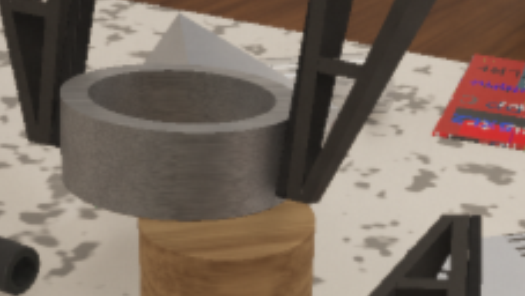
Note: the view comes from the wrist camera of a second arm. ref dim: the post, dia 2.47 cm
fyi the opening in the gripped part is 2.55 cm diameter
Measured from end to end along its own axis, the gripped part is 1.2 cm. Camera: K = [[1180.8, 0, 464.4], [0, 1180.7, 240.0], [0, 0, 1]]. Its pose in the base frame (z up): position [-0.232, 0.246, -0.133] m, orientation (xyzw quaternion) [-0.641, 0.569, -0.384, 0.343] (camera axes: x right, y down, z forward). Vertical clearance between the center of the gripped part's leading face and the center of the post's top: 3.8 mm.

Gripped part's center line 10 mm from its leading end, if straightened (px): [180, 113]
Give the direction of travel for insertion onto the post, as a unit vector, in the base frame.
[0.00, 0.00, -1.00]
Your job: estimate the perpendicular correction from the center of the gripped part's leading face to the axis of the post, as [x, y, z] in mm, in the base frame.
[-2.8, -7.4, 0.0]
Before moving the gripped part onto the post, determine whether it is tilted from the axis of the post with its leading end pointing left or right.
Left
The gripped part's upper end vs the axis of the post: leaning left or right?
Right
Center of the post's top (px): [228, 217]
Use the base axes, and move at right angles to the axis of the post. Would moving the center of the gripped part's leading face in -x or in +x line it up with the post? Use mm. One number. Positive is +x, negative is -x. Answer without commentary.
-3
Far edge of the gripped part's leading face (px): [183, 141]
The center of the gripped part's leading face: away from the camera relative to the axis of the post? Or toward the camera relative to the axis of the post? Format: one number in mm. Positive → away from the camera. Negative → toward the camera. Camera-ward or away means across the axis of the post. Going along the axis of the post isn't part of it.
5
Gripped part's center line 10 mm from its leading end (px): [183, 111]
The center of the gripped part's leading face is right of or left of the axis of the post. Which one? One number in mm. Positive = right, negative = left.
-6
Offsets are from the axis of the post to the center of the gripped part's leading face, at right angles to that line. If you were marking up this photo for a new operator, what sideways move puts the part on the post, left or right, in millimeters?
Right, 6 mm
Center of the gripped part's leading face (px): [181, 178]
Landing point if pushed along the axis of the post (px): [182, 202]
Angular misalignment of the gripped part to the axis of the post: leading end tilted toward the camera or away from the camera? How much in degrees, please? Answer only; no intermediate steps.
Toward, 5°
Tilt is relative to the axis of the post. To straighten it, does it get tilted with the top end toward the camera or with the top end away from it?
Top toward
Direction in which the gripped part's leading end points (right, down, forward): [-0.11, 0.92, 0.38]
